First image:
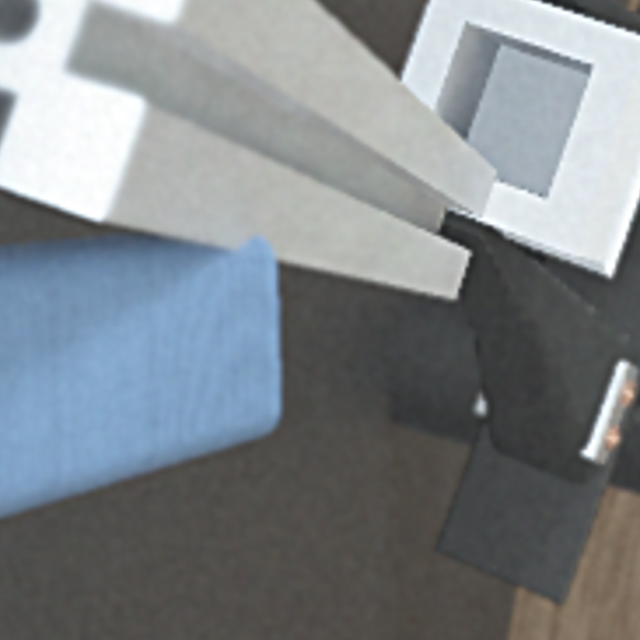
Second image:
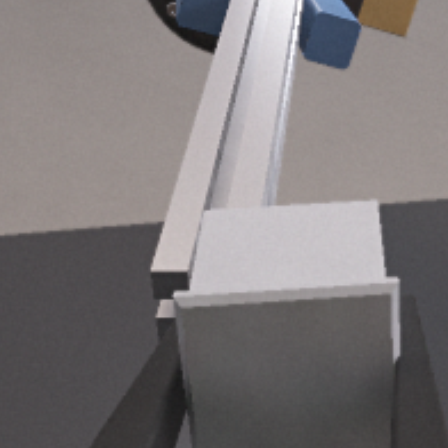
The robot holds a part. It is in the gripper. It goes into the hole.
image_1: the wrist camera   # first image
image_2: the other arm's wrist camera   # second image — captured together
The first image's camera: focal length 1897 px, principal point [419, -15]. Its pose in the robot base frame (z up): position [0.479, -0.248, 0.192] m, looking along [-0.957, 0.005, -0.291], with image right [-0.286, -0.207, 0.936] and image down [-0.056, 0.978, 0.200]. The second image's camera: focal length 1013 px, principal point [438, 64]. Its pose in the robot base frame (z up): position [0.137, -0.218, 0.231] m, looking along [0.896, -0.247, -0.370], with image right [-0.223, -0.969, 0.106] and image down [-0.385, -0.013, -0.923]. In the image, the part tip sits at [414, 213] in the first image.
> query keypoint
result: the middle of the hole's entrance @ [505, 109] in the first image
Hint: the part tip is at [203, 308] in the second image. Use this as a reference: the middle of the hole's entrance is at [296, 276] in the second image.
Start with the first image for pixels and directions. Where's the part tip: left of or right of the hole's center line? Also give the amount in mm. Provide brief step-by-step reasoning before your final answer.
Tip at [414, 213], hole at [505, 109]
Gap along the axis ≈ 1.2 mm
Pushed straight in, it lands at [416, 214]
Its miss has a component of 89.3 px left
Scale that way ≈ 8.57 px/mm
Offset = 89.3 / 8.57 = 10.4 mm
=> 10.4 mm left
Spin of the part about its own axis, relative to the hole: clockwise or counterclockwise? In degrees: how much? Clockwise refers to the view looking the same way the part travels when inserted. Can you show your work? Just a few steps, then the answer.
Across its tip, its midline runs from [393, 277] to [435, 150]
Matched to the hole, that would run from [390, 277] to [437, 151]
So it's rolled about 2° counterclockwise
=> 2° counterclockwise
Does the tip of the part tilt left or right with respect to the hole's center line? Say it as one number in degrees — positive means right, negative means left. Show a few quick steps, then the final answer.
Tip at [414, 213]
50 mm back along its center line: [332, 173]
If it were straight, that would be at [274, 185]
The difference has a component of 57.5 px right
At about 10.86 px/mm, that's 57.5 / 10.86 = 5.3 mm
Its back end leans asin(5.3 / 50) = 6° that way, so its tip points left
=> -6
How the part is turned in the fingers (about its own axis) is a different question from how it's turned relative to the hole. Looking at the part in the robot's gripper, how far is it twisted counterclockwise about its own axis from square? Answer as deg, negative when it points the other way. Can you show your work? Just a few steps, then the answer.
Across its tip, its midline runs from [393, 277] to [435, 150]
Square in the fingers, that would run from [415, 281] to [412, 147]
So it's rolled about 20° clockwise
=> -20
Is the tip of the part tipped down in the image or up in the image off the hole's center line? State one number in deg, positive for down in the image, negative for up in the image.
1
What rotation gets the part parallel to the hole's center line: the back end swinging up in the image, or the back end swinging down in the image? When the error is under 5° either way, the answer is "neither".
neither
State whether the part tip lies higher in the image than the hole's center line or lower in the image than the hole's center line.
lower
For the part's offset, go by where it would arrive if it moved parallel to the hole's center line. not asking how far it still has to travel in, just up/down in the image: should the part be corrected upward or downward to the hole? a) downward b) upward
b
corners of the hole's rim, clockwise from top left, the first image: [465, 21], [594, 65], [547, 199], [418, 152]
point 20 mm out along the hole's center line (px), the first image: [467, 89]
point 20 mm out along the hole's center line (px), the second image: [298, 208]
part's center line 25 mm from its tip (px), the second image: [224, 210]
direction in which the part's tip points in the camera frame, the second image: [0.05, 0.48, -0.88]
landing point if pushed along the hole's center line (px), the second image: [203, 313]
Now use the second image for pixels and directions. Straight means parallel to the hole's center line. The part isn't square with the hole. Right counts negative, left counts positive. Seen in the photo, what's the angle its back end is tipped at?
-2°
